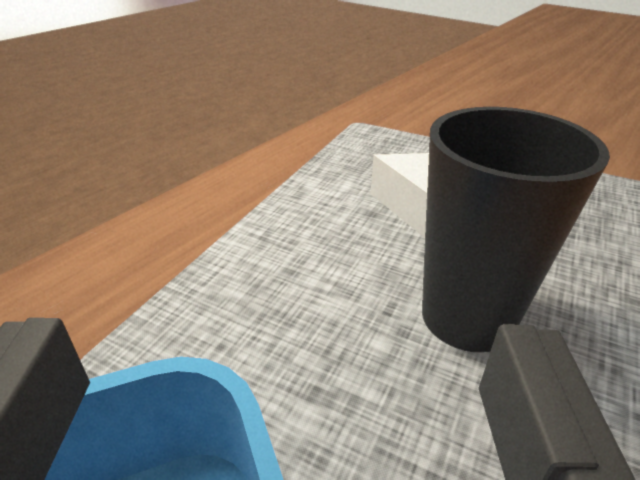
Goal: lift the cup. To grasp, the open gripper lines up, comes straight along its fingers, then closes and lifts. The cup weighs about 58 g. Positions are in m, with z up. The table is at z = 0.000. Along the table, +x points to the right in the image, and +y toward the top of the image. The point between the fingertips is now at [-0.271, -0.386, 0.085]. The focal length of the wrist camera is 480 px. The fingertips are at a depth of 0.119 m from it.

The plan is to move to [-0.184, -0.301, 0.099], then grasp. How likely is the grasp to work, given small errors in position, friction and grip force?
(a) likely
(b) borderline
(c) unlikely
a
